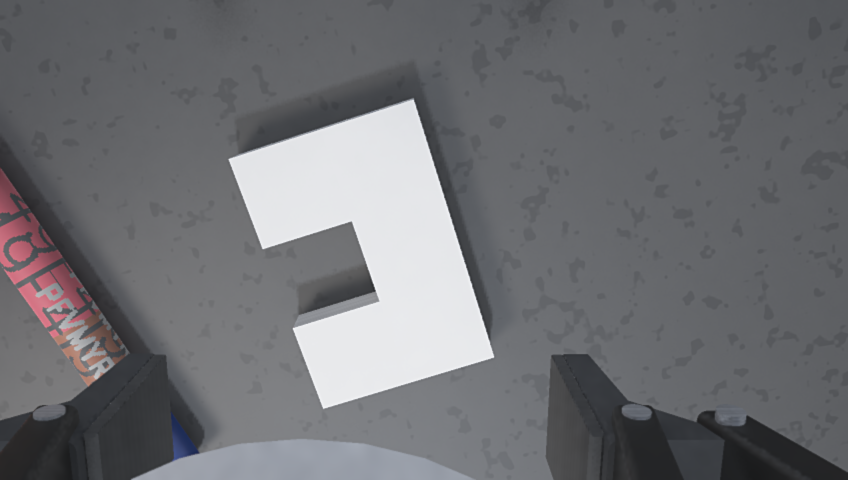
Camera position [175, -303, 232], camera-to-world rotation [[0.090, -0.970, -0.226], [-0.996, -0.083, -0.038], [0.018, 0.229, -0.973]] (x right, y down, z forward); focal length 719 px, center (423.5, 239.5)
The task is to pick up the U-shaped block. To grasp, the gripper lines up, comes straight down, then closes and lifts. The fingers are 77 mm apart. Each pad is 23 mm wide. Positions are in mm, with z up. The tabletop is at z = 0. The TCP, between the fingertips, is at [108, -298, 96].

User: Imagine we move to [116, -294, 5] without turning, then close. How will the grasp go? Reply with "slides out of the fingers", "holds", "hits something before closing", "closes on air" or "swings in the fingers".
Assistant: holds

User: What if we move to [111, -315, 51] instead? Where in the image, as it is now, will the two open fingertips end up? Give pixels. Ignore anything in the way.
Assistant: [293, 322] and [582, 323]

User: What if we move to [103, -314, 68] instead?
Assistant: [273, 378] and [588, 378]

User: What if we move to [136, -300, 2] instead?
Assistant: [273, 193] and [512, 194]
